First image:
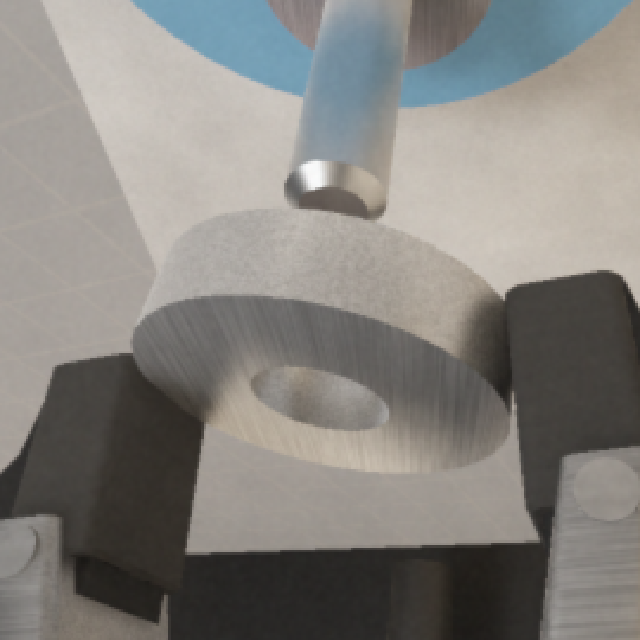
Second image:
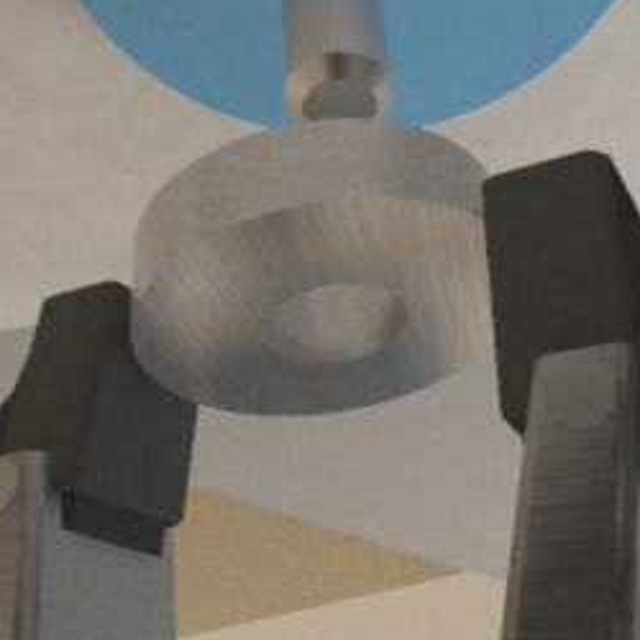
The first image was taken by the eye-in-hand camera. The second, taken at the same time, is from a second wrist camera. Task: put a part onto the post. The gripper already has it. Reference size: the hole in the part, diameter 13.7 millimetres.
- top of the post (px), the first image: (333, 210)
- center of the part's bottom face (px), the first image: (340, 322)
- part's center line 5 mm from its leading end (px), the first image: (329, 365)
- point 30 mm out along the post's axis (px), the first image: (291, 449)
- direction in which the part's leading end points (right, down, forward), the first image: [0.19, -0.84, 0.50]
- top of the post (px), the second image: (340, 107)
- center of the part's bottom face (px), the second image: (323, 250)
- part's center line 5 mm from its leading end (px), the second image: (330, 291)
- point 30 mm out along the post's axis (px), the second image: (359, 354)
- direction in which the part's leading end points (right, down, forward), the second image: [-0.18, -0.78, 0.60]
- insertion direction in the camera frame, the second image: [-0.09, -0.81, 0.58]
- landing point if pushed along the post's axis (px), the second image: (317, 126)
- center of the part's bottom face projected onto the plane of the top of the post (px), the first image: (359, 198)

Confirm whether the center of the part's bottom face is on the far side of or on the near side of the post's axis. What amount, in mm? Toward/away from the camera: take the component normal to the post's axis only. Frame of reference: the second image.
far side, 2.9 mm

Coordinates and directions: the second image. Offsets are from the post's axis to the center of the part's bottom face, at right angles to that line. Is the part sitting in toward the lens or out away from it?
out

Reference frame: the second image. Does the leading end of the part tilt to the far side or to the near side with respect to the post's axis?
far side

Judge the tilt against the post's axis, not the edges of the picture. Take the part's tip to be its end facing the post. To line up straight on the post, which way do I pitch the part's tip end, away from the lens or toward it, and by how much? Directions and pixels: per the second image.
Toward the lens, 2°

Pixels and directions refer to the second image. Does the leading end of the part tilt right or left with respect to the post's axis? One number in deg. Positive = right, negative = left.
-5

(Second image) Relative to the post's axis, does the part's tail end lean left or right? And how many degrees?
right, 5 degrees
